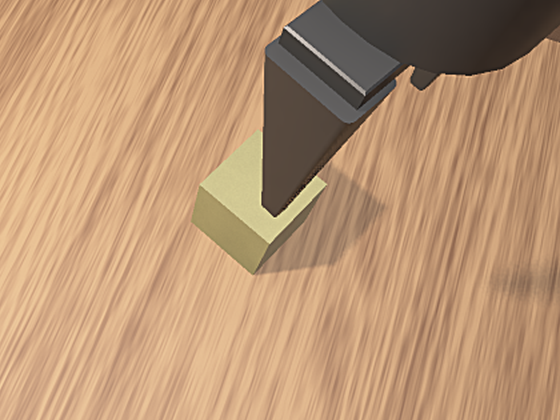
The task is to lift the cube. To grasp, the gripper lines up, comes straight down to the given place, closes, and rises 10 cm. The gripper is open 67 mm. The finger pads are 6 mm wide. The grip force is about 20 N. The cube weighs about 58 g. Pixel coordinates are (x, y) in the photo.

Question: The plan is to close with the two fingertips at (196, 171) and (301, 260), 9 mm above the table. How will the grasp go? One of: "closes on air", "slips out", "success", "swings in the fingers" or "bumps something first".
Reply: success
